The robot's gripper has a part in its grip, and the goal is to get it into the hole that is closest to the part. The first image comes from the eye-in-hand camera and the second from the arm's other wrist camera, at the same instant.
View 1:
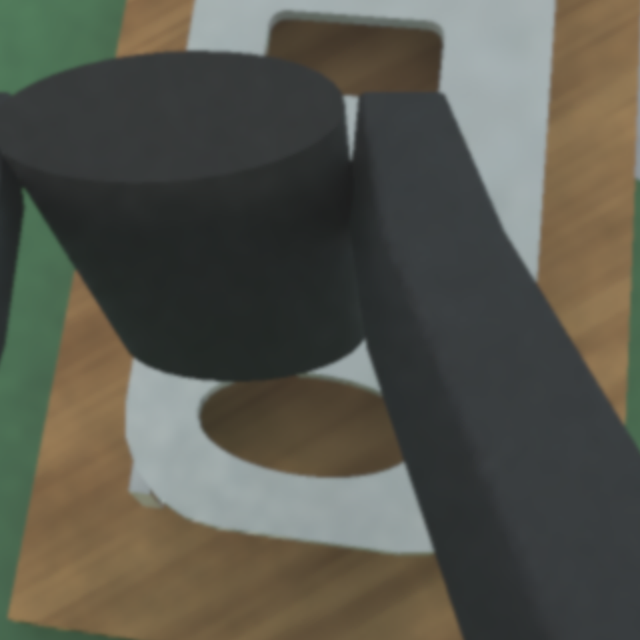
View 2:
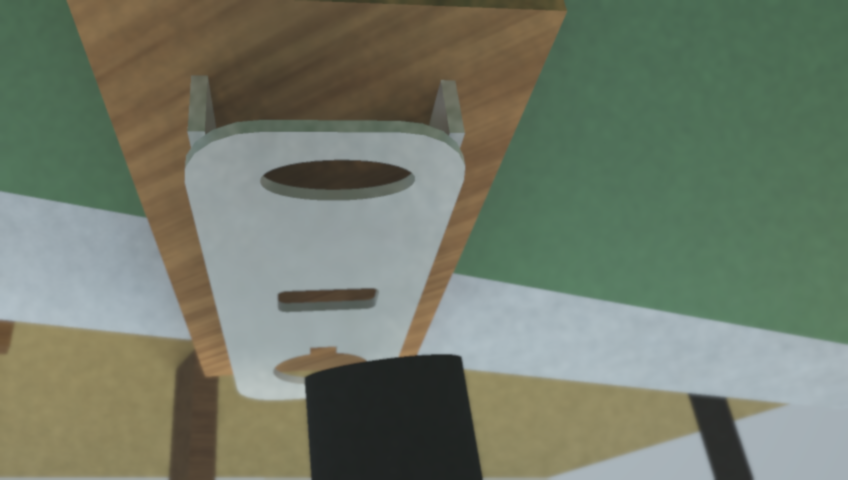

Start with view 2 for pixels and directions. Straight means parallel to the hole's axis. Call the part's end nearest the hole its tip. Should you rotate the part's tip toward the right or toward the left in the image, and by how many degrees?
Toward the right, 2°
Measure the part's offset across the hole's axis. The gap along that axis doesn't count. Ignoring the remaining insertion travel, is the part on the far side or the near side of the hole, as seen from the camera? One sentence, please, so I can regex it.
It is on the far side.
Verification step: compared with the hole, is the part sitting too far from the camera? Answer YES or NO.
YES
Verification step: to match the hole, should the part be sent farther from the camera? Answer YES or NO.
NO
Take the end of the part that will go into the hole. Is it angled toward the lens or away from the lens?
Toward the lens
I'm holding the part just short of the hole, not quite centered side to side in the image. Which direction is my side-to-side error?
Rightward.
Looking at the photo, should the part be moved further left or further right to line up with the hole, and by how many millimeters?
Further left, 5.6 mm
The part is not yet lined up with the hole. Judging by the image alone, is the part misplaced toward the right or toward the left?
Toward the right
